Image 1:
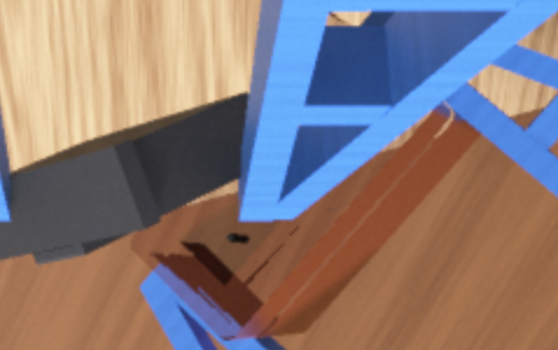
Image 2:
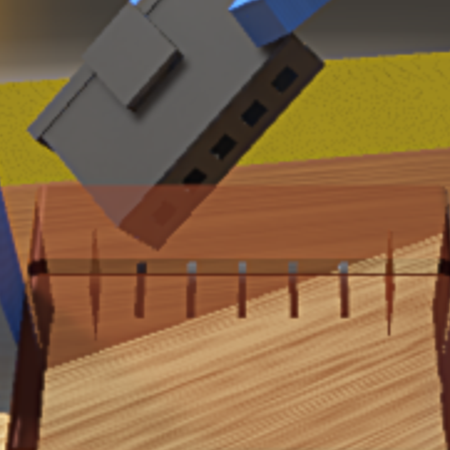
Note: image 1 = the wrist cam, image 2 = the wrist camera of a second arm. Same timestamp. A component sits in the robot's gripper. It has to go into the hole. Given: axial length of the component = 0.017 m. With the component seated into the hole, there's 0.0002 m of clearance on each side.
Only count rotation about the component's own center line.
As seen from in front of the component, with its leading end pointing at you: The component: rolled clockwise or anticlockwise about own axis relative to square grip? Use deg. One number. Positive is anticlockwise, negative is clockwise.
-29.0

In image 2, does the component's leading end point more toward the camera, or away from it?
toward
